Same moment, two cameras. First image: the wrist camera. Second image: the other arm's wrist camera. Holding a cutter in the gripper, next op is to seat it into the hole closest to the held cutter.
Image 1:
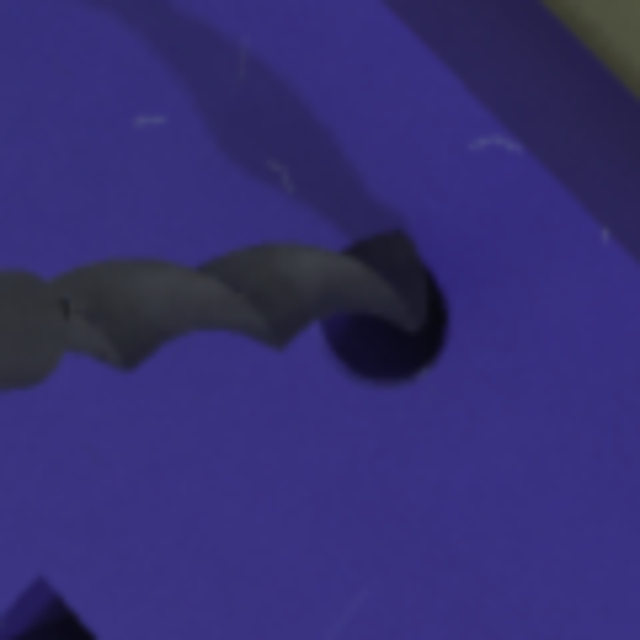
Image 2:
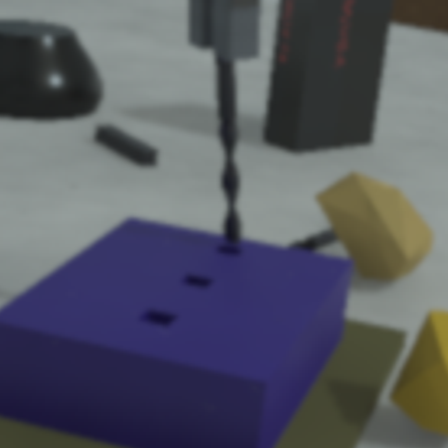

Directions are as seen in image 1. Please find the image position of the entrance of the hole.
(379, 315)
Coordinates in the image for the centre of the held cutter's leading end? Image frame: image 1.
(406, 281)
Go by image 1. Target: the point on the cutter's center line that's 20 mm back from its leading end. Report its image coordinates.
(192, 307)
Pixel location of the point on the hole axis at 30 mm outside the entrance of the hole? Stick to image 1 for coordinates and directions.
(133, 387)
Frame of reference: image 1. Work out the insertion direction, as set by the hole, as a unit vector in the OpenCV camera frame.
[0.52, -0.01, 0.85]
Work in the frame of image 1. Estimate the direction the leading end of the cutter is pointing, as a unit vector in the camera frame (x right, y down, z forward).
[0.64, 0.02, 0.77]
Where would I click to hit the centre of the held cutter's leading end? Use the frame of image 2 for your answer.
(232, 242)
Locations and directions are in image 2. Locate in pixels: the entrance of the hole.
(229, 249)
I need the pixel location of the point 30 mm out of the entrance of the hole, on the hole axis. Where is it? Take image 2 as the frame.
(241, 139)
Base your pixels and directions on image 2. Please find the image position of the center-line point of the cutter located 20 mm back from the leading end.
(229, 170)
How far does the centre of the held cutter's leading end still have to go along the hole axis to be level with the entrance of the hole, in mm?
1.4 mm
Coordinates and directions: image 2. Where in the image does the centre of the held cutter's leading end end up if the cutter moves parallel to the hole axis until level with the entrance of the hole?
(232, 246)
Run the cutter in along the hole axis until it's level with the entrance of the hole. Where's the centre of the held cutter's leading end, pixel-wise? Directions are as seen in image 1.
(415, 278)
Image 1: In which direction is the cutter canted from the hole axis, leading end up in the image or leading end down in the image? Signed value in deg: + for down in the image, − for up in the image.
+4
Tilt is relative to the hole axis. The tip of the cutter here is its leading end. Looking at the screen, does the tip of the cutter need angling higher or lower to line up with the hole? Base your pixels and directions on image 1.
Higher
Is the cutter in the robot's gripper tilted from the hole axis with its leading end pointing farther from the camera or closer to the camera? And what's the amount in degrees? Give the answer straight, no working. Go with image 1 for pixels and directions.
8° closer
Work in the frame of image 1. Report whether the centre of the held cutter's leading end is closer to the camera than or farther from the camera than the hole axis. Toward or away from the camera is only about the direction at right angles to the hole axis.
Closer
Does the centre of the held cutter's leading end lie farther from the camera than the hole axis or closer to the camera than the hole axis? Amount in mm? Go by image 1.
2.5 mm closer
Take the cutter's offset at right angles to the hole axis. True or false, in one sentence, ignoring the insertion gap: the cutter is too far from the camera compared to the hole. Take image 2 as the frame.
True, it is too far from the camera.
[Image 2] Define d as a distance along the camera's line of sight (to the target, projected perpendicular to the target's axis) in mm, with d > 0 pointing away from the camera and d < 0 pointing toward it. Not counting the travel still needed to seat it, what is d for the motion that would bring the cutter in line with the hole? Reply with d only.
-2.7
